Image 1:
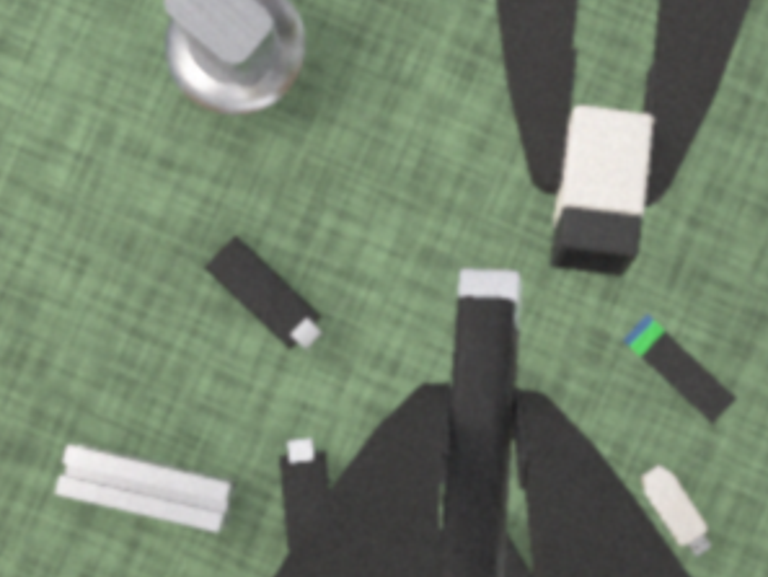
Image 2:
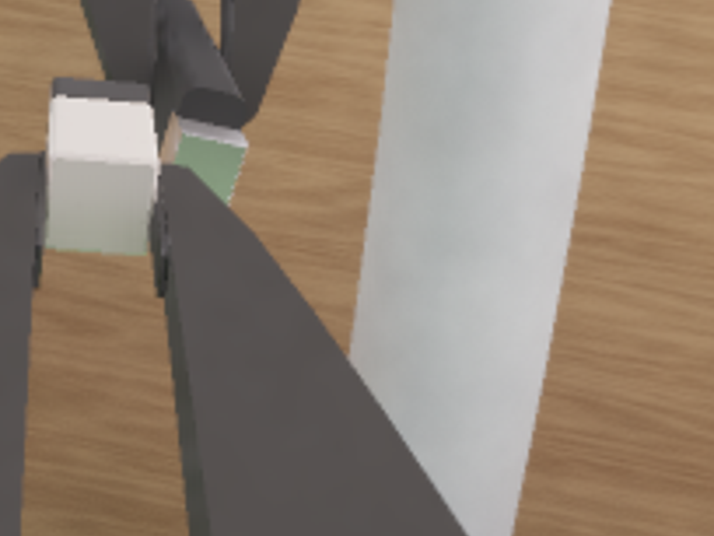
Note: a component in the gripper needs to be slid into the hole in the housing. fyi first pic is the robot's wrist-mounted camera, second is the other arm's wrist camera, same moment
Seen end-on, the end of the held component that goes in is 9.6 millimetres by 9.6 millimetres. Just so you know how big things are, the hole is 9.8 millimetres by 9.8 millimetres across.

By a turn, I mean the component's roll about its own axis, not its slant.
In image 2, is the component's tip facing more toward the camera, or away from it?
toward
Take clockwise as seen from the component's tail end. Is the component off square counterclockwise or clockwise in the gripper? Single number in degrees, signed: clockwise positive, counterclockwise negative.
-10
